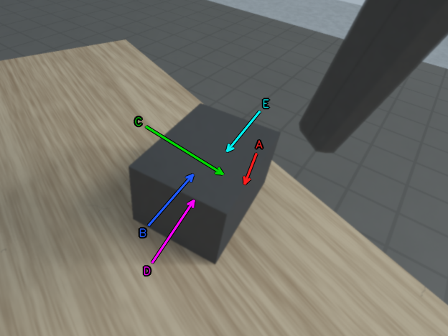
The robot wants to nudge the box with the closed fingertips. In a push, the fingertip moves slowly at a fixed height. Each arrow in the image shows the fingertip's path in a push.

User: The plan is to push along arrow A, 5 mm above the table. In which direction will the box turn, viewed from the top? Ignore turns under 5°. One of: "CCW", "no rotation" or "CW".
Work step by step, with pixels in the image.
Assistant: The push goes from [256, 153] to [244, 183].
In the image, it goes mostly down.
The center of mass is at [207, 175]. Projected to the push's height, it's at [204, 194].
The push's line passes right of the center of mass.
Pushing down, right of the center of mass, turns it clockwise.
Answer: CW
